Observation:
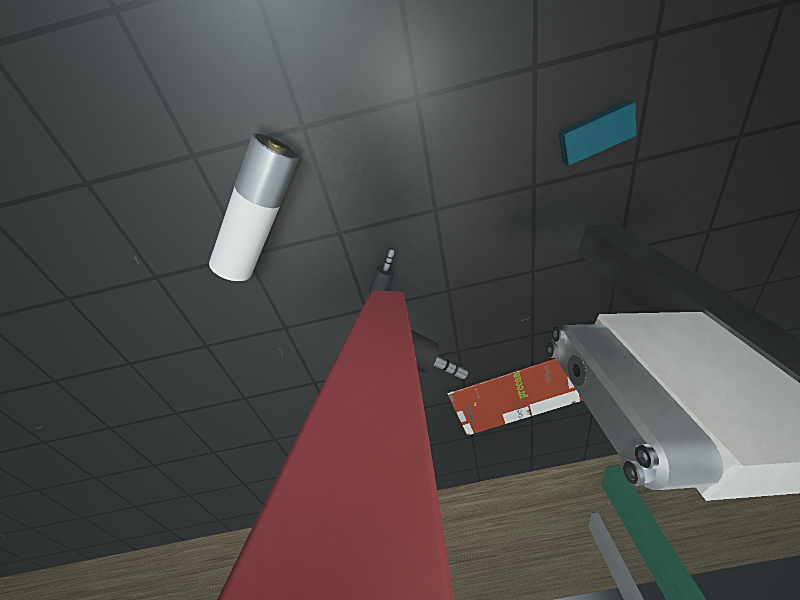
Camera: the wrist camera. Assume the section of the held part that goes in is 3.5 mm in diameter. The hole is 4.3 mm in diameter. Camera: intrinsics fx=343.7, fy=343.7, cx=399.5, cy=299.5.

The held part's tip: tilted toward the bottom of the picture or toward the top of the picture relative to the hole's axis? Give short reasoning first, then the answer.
Tip at (465, 374)
10 mm back along its center line: (440, 362)
If it were straight, that would be at (434, 375)
The difference has a component of 13.1 px toward the top of the picture
At about 3.25 px/mm, that's 13.1 / 3.25 = 4.0 mm
Its rear end leans asin(4.0 / 10) = 24° that way, so its tip points toward the bottom of the picture
Final answer: down
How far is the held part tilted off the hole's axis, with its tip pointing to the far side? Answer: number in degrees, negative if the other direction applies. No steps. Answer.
19
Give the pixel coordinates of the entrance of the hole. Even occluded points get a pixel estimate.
(576, 370)
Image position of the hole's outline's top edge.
(575, 363)
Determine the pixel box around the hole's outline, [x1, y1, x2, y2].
[572, 364, 580, 377]
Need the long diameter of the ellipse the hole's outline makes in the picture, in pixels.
13 px
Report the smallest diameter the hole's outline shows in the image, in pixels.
7 px
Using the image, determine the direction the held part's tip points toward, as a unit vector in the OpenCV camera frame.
[0.85, 0.44, 0.28]
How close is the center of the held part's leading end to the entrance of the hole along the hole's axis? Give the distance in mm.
37.3 mm
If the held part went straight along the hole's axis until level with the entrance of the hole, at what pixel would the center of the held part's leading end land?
(576, 370)
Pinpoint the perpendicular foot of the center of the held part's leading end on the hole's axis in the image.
(465, 374)
